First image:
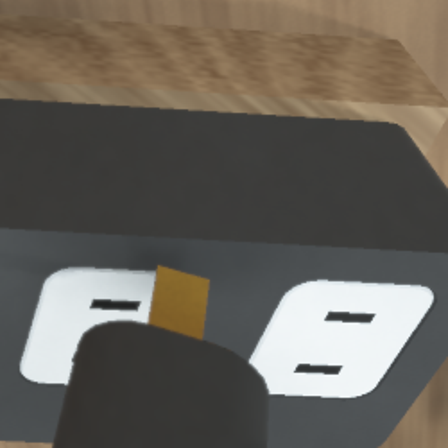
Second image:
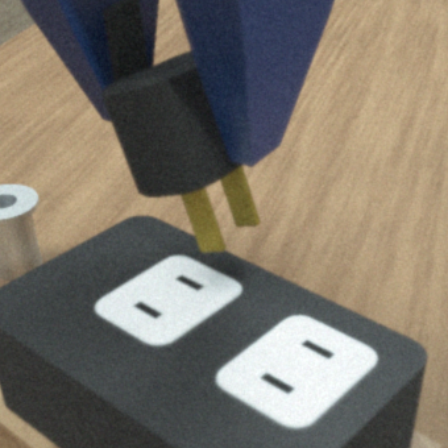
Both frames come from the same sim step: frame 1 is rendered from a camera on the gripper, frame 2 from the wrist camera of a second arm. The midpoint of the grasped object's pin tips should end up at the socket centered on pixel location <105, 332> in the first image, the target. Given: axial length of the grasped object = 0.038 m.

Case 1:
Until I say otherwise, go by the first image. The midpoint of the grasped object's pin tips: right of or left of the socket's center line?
right
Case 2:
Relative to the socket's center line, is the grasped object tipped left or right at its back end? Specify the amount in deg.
left, 20°
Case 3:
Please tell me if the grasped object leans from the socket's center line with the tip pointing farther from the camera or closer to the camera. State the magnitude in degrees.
farther, 8°
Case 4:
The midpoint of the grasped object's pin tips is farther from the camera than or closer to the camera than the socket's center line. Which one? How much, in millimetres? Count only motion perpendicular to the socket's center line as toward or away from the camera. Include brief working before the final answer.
The first image: tip at (173, 306), socket at (105, 332)
The second image: tip at (231, 238), socket at (169, 296)
Let g be the gap along the axis, d the offset away from the first image's camera, and s the offset to the right in the first image
s ≈ 10.0 mm
In the first image it looks -1.6 mm out along the axis: 0.82 g + 0.57 d - 0.02 s = -1.6
In the second image it looks 11.5 mm out along the axis: 0.8 g - 0.54 d - 0.24 s = 11.5
Solving: g = 8.0 mm, d = -13.9 mm
Answer: closer, 13.9 mm
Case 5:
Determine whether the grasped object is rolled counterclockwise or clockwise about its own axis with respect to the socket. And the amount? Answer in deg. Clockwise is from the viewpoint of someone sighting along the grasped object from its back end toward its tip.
counterclockwise, 5°
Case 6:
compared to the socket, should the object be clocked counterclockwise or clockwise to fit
clockwise
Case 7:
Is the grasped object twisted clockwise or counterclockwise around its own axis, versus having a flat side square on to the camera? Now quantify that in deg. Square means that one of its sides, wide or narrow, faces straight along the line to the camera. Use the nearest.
clockwise, 5°
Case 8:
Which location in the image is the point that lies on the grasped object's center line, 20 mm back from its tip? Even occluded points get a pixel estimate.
(153, 438)
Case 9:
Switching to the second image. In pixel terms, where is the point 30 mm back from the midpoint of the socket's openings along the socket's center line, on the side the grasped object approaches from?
(158, 170)
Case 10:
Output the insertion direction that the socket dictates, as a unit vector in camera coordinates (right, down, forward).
[0.01, 0.77, 0.63]
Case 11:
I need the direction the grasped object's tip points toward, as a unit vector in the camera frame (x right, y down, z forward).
[0.31, 0.86, 0.41]
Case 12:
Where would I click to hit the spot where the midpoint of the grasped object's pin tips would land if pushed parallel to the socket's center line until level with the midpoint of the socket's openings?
(232, 268)
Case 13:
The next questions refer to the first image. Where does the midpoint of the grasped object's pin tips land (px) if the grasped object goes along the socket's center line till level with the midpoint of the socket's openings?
(157, 259)
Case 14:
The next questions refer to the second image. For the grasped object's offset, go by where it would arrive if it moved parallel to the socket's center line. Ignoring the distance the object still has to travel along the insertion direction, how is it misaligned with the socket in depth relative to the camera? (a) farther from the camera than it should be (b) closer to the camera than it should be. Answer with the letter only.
a
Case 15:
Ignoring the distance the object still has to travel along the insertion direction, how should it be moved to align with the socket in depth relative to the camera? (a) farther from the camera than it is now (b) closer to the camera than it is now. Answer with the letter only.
b
